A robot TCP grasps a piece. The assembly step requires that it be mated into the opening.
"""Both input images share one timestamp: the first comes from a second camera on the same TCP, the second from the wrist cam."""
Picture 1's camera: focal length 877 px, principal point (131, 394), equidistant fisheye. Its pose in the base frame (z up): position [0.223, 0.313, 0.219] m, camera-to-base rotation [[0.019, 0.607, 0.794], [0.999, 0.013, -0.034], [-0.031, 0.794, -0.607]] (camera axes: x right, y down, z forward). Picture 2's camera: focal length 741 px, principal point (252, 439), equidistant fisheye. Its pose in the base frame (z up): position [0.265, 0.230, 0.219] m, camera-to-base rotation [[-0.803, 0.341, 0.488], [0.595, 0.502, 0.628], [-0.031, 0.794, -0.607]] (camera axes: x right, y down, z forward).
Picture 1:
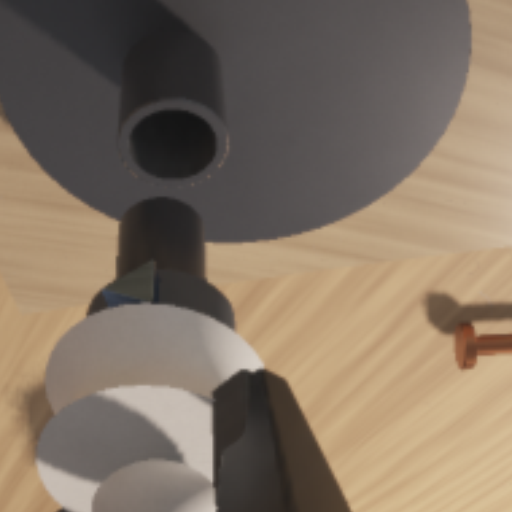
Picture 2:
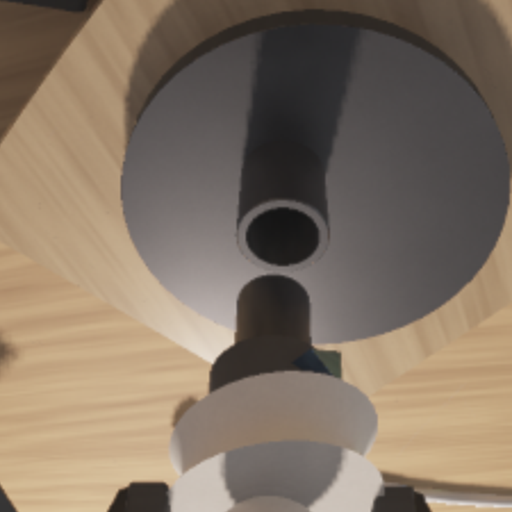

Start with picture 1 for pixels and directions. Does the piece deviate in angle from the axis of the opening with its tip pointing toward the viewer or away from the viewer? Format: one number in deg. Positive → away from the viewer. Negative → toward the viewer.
0

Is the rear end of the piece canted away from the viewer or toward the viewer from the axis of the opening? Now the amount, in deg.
0 degrees

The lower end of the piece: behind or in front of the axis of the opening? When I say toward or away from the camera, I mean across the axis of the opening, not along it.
Behind

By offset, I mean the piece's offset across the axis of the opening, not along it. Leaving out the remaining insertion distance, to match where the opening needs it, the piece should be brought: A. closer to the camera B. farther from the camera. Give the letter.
A
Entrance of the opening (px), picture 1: (172, 145)
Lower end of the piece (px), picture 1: (161, 228)
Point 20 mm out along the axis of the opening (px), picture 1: (173, 212)
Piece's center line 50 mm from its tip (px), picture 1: (158, 474)
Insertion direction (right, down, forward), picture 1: [0.03, -0.79, 0.61]
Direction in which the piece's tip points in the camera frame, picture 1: [0.03, -0.79, 0.61]
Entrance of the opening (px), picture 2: (282, 237)
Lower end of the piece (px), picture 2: (273, 300)
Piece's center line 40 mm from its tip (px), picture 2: (270, 458)
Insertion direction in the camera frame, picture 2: [0.03, -0.79, 0.61]
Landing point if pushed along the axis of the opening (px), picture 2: (274, 233)
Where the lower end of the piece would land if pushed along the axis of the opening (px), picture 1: (162, 148)
